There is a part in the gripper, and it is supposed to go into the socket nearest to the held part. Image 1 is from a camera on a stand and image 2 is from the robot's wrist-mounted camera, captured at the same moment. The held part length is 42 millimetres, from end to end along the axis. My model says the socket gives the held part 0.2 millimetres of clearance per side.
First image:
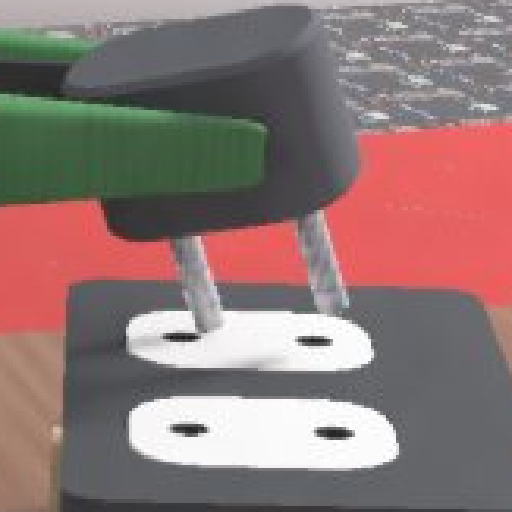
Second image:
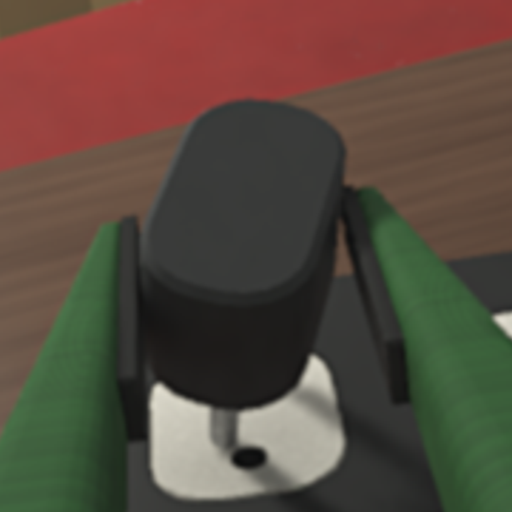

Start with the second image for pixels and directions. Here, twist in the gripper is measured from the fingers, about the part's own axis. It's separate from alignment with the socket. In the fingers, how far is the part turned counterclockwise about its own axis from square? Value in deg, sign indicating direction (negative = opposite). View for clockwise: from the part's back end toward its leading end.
-21.0
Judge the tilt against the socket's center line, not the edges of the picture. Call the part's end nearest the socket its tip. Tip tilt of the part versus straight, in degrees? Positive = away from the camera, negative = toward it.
+18.9°
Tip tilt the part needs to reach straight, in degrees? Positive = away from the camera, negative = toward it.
-18.9°
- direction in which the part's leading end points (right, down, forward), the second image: [-0.01, 0.75, 0.66]
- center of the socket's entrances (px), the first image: (247, 339)
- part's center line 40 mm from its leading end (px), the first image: (193, 61)
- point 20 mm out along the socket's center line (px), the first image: (253, 203)
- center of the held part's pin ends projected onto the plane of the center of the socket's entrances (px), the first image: (271, 340)
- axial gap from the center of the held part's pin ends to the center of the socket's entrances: 3.2 mm
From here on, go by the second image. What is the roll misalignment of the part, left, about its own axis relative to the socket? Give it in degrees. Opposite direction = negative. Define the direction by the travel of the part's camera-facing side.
19.9
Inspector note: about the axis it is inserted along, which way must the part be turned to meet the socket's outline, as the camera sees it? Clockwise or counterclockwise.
counterclockwise
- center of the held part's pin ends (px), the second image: (241, 386)
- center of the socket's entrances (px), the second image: (244, 417)
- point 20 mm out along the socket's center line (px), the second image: (227, 303)
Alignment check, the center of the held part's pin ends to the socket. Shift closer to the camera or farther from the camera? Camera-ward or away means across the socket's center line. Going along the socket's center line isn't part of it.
closer
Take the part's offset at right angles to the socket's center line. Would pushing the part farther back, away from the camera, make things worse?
Yes
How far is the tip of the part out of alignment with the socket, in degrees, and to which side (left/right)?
6.1 degrees, left
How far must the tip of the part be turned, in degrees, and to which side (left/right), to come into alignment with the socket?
6.1 degrees, right
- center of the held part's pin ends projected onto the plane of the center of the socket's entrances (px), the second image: (243, 403)
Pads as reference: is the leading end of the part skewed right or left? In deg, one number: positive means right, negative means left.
-6.4
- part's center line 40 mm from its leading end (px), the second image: (246, 200)
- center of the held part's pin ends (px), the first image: (272, 318)
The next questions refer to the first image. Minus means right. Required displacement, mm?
3.4 mm
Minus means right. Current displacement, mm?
-3.4 mm
